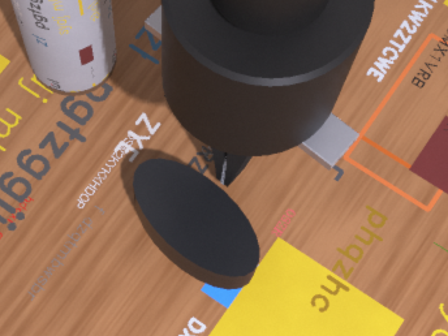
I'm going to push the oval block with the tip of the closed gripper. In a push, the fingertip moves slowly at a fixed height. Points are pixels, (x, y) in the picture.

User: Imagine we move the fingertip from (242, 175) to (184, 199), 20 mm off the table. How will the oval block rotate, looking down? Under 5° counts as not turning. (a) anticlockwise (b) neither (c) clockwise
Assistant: a
